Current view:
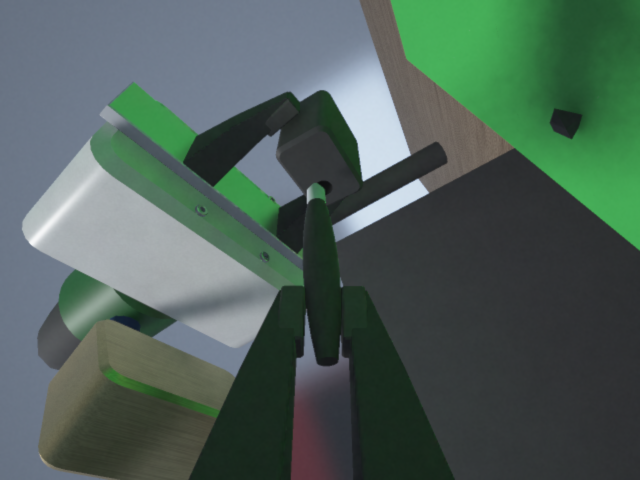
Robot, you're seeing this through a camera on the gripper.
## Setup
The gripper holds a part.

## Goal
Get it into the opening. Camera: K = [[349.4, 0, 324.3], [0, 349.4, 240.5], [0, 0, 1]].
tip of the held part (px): [315, 186]
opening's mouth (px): [323, 187]
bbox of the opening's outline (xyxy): [314, 180, 332, 195]
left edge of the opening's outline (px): [314, 187]
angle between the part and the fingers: 5°
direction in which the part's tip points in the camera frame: [-0.06, -0.73, 0.68]
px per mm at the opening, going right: 2.7
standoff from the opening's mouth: 5 mm
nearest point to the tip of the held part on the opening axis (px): [323, 196]
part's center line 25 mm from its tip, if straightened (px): [313, 233]
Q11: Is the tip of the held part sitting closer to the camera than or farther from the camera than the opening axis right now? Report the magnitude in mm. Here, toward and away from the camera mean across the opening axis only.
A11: 4 mm closer
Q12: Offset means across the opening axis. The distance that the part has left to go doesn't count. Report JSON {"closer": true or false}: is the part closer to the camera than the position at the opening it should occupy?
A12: {"closer": true}
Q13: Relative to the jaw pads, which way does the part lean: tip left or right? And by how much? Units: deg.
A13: 4° left
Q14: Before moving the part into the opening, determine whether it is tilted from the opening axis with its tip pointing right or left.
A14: left
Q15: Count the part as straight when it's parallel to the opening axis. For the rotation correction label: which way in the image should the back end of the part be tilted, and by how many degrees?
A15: Left, 4°
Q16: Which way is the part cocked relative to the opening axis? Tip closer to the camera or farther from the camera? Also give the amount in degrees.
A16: 3° closer
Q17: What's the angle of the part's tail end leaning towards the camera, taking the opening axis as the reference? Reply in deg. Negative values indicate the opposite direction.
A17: -3
